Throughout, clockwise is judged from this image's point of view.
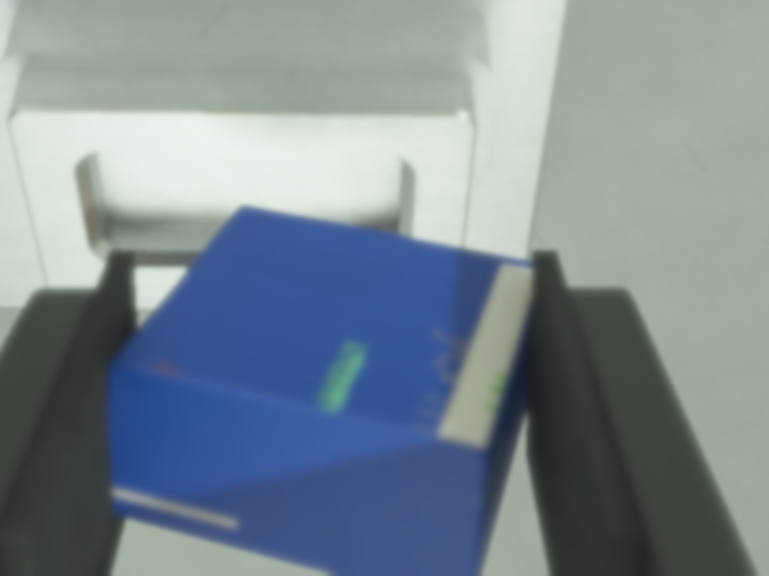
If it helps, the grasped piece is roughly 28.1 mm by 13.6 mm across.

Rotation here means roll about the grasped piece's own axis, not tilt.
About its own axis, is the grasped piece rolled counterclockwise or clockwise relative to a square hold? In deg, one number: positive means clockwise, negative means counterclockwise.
4
